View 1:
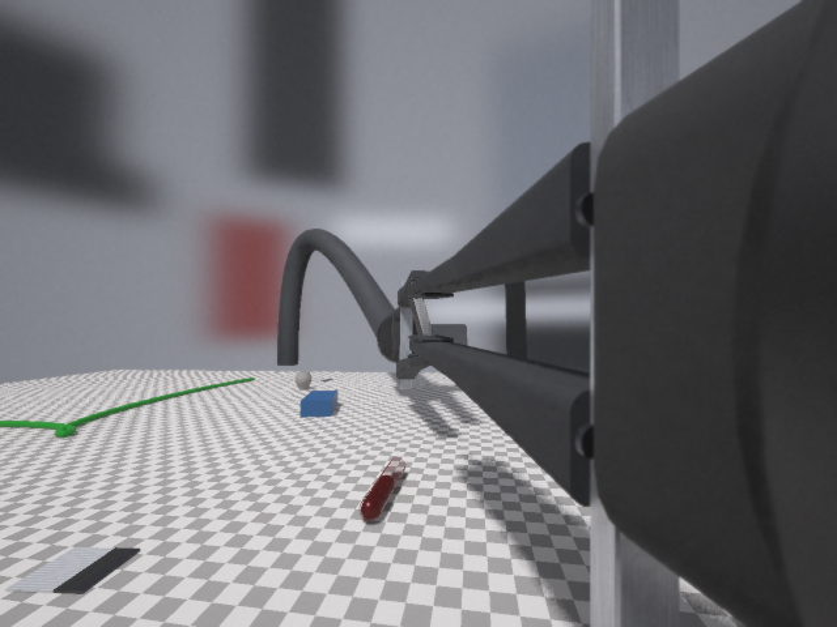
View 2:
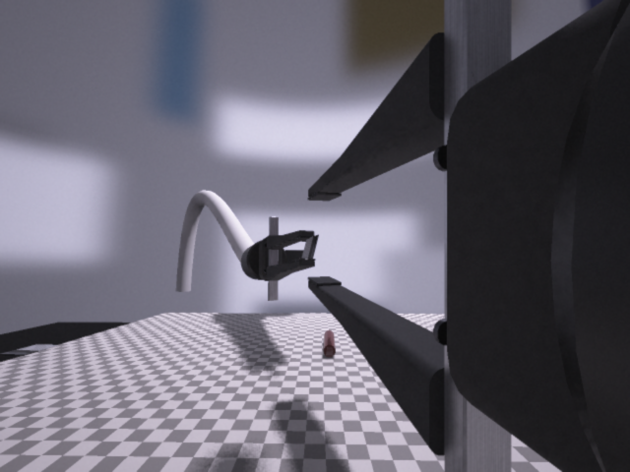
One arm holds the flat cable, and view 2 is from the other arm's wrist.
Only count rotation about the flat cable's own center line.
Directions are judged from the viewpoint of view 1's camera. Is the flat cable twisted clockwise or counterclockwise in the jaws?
counterclockwise
